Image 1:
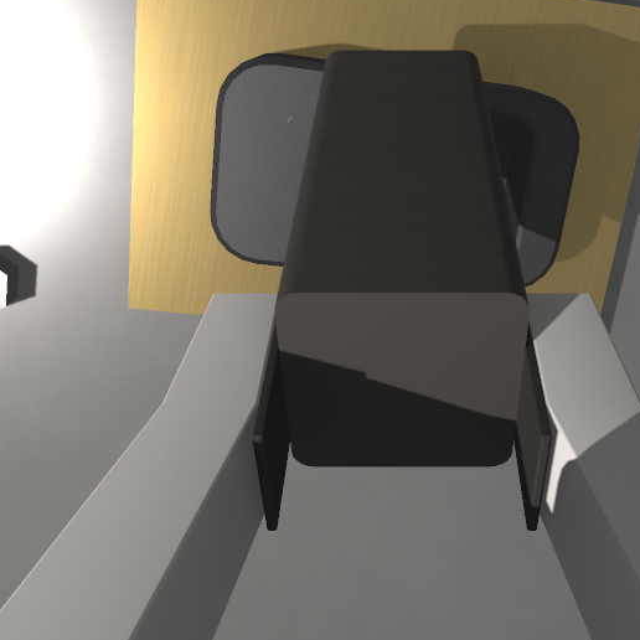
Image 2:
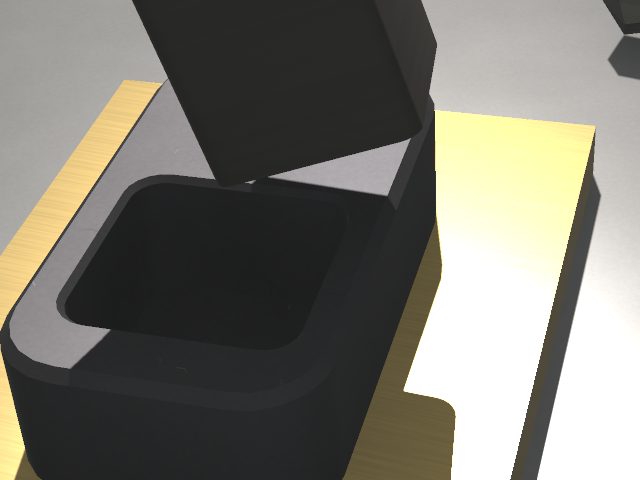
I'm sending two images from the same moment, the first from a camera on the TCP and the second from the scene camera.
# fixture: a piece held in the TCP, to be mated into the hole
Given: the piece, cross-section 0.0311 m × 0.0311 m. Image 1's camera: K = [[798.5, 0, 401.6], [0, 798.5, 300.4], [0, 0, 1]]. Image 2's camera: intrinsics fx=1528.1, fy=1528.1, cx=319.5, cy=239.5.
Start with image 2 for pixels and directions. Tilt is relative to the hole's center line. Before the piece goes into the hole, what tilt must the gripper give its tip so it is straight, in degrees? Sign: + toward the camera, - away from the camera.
-8°
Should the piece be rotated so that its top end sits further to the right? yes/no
yes
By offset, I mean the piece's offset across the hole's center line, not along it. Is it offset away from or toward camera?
Away
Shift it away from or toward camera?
Toward
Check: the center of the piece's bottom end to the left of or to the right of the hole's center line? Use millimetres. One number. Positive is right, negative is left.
19.6
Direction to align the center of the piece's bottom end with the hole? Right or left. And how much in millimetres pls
19.6 mm left
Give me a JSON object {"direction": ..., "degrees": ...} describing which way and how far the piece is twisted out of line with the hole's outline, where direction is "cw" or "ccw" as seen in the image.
{"direction": "ccw", "degrees": 9}
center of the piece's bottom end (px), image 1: (402, 122)
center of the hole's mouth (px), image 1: (454, 186)
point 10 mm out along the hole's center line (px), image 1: (460, 194)
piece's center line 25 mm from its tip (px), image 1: (402, 179)
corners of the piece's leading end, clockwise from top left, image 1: (324, 50), (479, 50), (471, 187), (332, 187)
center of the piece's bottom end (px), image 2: (330, 110)
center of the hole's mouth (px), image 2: (209, 255)
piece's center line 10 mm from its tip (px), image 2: (305, 51)
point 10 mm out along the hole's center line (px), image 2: (202, 200)
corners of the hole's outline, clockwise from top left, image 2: (140, 174), (356, 199), (291, 349), (51, 316)
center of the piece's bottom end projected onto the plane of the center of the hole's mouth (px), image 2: (336, 203)
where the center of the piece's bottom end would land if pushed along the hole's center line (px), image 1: (396, 114)
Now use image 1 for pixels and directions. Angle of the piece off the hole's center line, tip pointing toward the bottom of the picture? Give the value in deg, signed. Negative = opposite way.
-18
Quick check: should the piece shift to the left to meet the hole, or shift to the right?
It should shift to the right.
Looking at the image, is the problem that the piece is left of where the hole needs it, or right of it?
It's left of it.
